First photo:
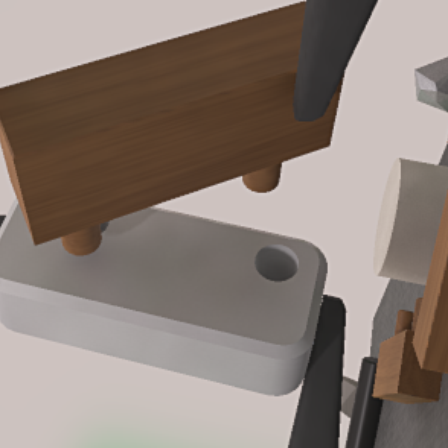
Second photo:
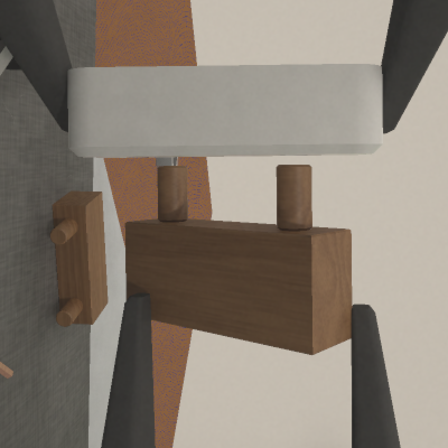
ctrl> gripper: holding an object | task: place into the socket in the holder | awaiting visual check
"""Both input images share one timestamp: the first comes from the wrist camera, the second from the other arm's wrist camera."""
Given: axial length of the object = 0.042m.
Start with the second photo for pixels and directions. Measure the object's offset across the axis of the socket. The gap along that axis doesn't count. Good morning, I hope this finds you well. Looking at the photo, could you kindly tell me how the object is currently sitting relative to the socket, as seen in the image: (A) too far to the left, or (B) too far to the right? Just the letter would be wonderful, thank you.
B
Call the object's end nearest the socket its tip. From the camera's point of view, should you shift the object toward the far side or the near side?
The near side
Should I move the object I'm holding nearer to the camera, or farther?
I should move it nearer.
